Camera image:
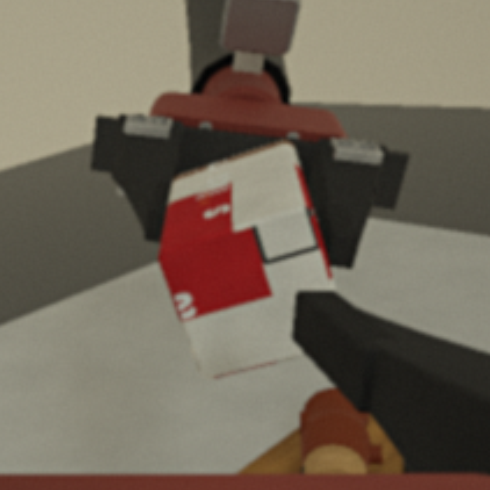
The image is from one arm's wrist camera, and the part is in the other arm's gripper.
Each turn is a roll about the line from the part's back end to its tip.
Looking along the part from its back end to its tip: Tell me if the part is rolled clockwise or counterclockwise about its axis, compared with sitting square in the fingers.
clockwise

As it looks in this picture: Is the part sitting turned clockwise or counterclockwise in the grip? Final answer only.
counterclockwise

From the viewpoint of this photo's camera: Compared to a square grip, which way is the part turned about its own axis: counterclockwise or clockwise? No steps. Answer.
counterclockwise

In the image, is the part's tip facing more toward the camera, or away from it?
toward

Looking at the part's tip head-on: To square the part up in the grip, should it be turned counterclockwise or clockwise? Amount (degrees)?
clockwise, 27°
